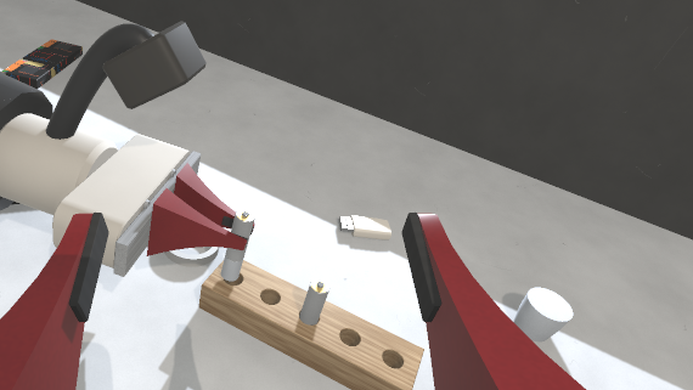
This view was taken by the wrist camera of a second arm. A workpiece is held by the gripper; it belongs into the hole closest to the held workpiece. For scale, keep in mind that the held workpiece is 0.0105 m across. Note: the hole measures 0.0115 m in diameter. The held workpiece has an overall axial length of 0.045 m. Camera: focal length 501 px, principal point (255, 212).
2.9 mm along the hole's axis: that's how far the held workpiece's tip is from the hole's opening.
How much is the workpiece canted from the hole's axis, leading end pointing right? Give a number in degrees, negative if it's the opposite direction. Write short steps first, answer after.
Leading end at (229, 275)
30 mm back along its center line: (240, 235)
If it were straight, that would be at (236, 236)
The difference has a component of 3.1 px right
At about 1.85 px/mm, that's 3.1 / 1.85 = 1.7 mm
Its top leans asin(1.7 / 30) = 3° that way, so its leading end points left
=> -3
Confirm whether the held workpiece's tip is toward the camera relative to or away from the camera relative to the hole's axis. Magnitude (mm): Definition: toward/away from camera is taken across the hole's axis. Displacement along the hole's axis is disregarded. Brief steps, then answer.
Leading end at (229, 275), hole at (233, 277)
Gap along the axis ≈ 2.9 mm
Pushed straight in, it lands at (229, 278)
Its miss has a component of 1.5 px toward the camera
Scale that way ≈ 1.26 px/mm
Offset = 1.5 / 1.26 = 1.2 mm
=> toward, 1.2 mm
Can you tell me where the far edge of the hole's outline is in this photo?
(234, 270)
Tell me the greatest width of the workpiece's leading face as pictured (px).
17 px
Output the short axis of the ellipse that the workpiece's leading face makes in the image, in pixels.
12 px
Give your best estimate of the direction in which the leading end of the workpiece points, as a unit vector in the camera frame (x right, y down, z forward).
[-0.22, 0.79, 0.58]
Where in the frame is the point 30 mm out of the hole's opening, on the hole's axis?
(240, 240)
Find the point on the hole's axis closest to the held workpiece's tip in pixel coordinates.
(233, 274)
